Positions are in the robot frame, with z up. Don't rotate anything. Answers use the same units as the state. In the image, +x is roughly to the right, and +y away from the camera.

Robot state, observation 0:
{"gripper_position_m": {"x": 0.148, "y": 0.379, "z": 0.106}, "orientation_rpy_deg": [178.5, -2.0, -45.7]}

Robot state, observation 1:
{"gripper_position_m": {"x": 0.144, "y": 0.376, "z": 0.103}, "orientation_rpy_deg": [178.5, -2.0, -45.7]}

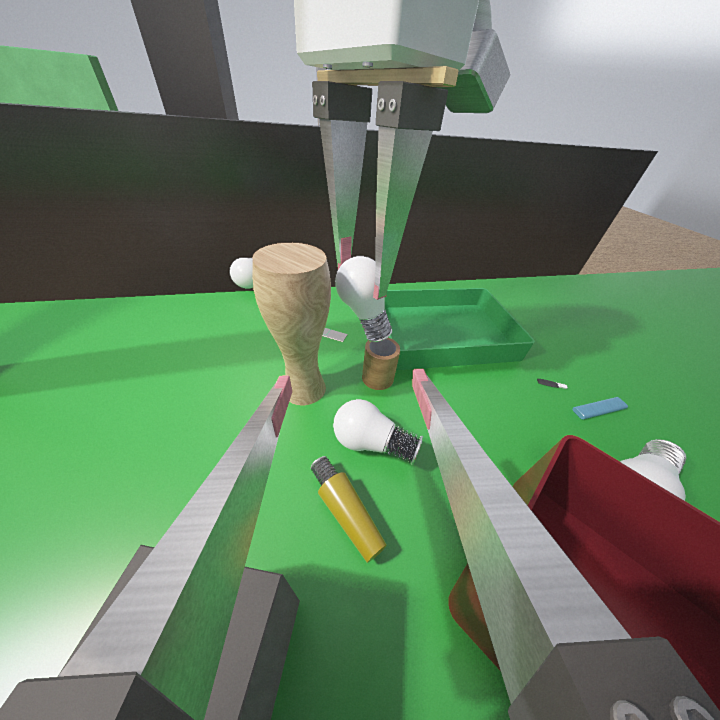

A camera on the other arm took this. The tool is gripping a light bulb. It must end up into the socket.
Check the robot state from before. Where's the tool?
{"x": 0.144, "y": 0.376, "z": 0.103}
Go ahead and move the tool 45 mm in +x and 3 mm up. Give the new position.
{"x": 0.189, "y": 0.376, "z": 0.106}
